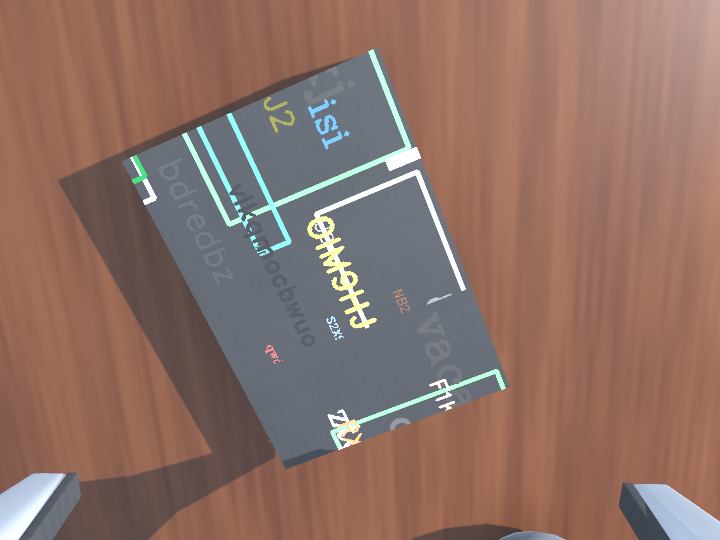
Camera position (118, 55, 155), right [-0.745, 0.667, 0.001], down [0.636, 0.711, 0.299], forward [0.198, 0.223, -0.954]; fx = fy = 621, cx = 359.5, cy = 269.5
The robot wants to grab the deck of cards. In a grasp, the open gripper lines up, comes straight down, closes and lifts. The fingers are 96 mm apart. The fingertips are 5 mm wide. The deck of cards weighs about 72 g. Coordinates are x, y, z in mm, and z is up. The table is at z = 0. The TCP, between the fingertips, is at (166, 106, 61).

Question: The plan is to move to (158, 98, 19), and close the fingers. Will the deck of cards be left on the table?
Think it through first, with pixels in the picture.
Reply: Open fingertips: (151, 331) and (557, 339)
Their height above the table: 19 mm
Way in: clear.
Between the pads: nothing. They close 2 mm short of it.
Answer: Yes
